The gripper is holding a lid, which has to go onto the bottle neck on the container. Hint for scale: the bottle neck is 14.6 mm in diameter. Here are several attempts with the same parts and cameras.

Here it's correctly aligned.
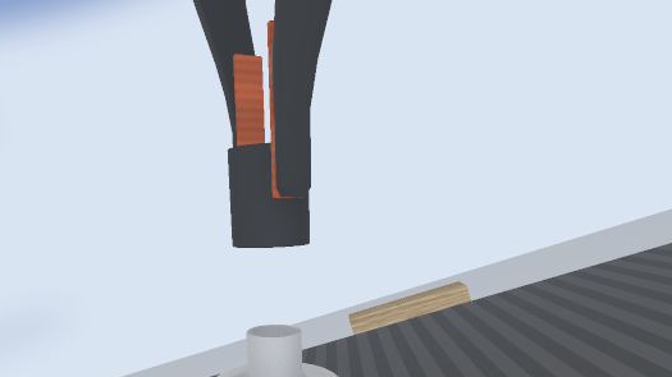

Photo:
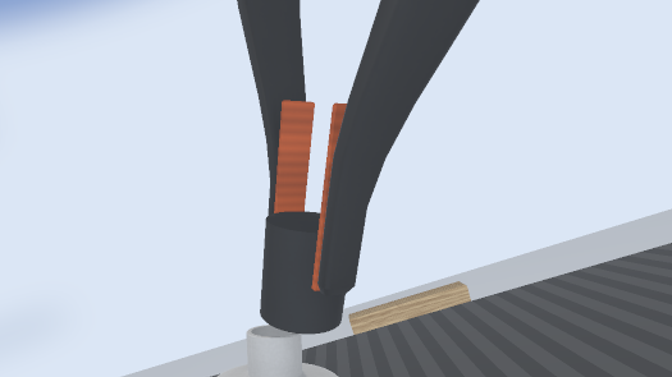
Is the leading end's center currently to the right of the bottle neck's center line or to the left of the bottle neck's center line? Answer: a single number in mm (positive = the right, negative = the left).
6.8
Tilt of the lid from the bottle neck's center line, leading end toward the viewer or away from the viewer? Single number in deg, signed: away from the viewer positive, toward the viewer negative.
12
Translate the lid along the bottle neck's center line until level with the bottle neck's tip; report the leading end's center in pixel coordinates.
(300, 339)

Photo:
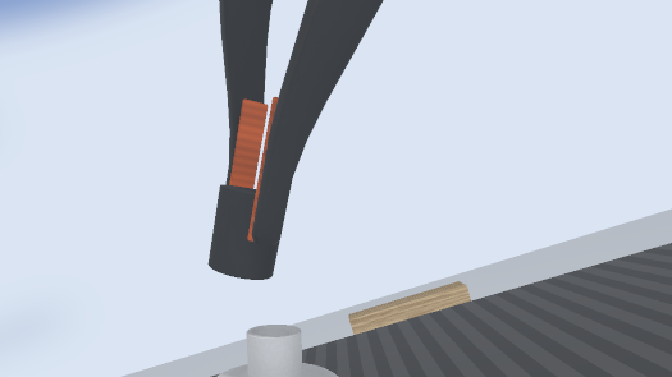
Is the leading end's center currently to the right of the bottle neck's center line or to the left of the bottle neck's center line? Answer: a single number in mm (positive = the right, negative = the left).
-8.7
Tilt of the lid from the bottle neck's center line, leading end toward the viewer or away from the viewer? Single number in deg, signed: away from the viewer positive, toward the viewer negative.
7
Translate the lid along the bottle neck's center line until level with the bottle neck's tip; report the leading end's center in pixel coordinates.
(242, 315)

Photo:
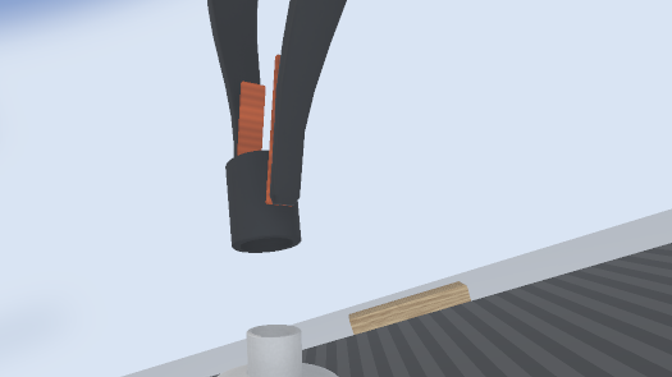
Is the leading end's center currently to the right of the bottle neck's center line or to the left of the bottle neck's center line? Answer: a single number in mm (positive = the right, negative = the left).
-1.2
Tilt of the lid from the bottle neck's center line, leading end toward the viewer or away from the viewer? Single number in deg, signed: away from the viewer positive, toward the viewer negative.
-17
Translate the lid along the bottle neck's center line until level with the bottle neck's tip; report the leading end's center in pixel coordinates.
(269, 320)

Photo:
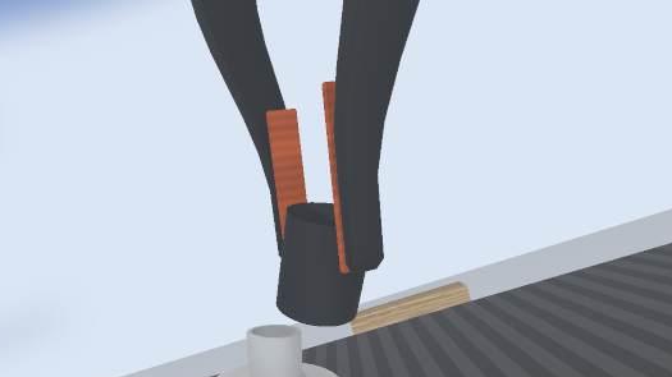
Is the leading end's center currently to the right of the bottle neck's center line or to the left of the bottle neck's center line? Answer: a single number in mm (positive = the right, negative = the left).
10.8
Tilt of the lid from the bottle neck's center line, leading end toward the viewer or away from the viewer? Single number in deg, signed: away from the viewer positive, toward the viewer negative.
15
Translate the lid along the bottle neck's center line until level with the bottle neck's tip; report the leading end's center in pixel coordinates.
(316, 337)

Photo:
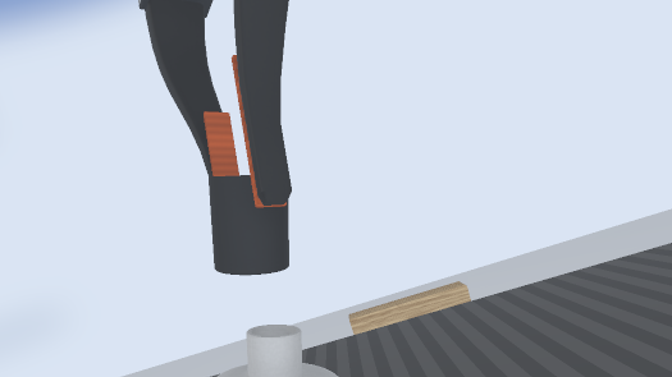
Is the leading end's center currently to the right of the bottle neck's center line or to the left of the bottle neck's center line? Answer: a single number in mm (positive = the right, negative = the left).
-5.1
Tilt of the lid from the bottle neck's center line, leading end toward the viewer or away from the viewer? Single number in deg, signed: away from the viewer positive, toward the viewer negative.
5
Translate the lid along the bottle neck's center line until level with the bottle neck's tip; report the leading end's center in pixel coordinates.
(254, 328)

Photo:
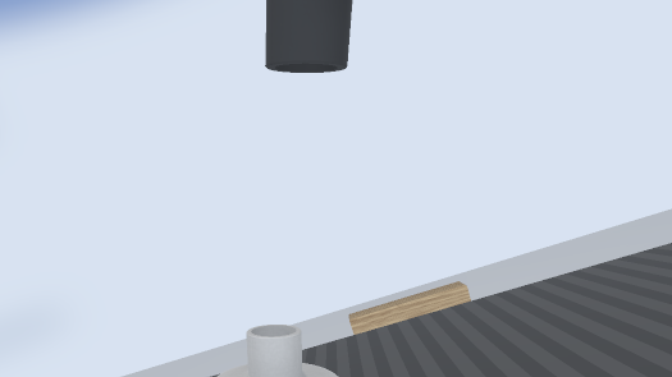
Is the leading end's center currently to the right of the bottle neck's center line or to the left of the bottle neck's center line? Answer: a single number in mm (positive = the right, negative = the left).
9.6
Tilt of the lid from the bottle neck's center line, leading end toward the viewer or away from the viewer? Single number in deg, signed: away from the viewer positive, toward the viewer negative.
9
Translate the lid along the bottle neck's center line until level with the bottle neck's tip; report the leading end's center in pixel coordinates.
(309, 325)

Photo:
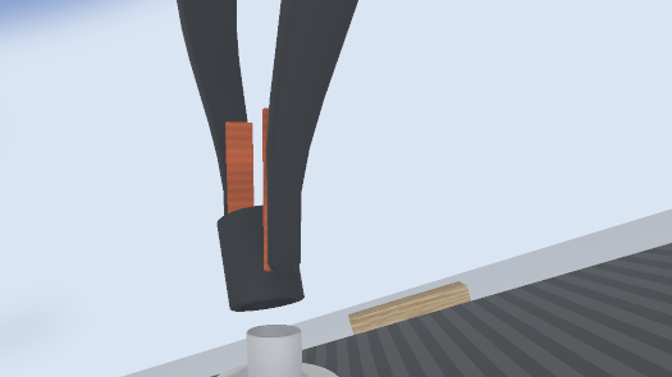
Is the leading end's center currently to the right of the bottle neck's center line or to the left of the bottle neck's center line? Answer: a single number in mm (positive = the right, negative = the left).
-1.5
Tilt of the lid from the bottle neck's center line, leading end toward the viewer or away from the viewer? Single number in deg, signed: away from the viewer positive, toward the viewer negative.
-19
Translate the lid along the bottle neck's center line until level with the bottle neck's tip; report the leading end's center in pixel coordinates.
(268, 331)
